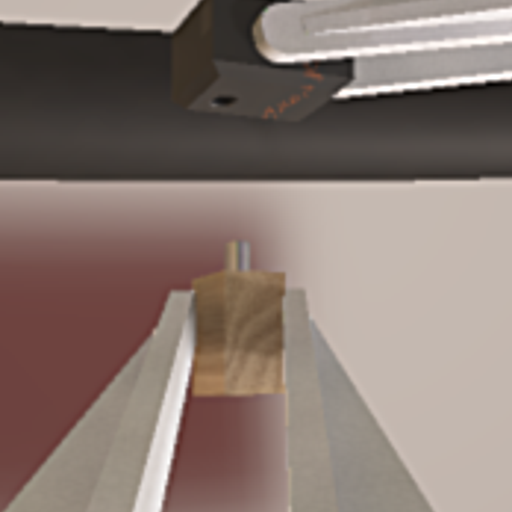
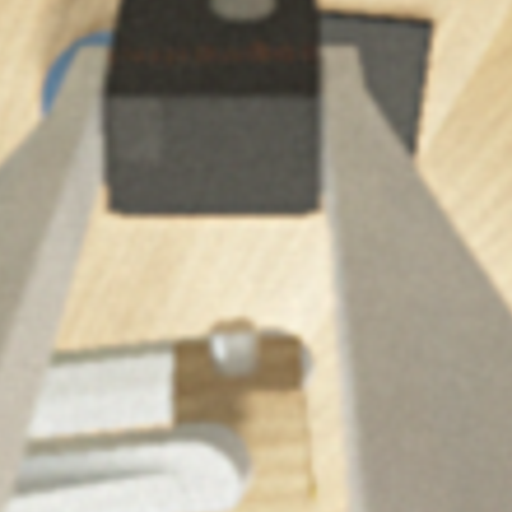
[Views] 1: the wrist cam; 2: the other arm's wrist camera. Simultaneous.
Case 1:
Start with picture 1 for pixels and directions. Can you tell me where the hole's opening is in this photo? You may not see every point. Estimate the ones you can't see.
(224, 101)
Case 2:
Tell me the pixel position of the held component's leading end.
(237, 243)
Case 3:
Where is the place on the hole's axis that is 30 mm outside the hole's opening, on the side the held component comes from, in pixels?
(225, 263)
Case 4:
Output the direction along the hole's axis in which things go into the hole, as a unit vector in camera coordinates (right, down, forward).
[-0.03, -0.96, 0.28]
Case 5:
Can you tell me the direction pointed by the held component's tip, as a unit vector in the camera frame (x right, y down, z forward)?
[-0.02, -0.98, 0.21]
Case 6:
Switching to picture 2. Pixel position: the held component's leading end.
(232, 326)
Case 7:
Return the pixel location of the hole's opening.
(243, 128)
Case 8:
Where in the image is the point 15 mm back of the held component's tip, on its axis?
(242, 427)
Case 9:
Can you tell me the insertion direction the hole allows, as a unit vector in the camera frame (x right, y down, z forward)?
[0.00, -0.92, -0.38]
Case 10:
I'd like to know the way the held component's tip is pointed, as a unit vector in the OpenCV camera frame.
[-0.07, -0.93, -0.36]
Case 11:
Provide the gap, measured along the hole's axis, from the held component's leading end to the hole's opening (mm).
27
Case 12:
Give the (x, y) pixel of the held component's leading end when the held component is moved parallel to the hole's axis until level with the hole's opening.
(230, 136)
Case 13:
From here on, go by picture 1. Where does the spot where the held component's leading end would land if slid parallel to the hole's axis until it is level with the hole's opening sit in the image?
(235, 100)
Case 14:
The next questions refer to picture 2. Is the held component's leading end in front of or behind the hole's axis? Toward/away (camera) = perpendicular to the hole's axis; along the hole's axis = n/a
In front
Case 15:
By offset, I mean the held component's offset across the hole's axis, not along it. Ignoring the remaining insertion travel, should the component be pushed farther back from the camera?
Yes.
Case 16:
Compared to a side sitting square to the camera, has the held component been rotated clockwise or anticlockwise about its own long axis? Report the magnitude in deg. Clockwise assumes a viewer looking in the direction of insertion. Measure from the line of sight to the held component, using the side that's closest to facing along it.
Unclear from this view: probably between 26.0 degrees clockwise and 15.0 degrees anticlockwise. A closer look or another angle would help.
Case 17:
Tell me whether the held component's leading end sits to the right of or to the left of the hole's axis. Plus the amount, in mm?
2 mm left
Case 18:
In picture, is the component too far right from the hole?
No
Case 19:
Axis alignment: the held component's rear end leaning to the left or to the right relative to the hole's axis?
Right
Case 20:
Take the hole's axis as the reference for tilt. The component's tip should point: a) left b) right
b
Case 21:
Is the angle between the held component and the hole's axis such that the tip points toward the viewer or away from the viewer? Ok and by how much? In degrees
1.6 degrees away
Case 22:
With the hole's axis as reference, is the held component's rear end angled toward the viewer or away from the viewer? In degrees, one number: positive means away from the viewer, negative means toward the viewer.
-1.6
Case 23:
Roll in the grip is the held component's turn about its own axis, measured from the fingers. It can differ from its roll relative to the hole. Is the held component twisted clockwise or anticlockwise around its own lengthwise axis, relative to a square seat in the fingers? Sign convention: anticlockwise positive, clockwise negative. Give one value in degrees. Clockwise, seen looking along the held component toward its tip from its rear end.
-23.7
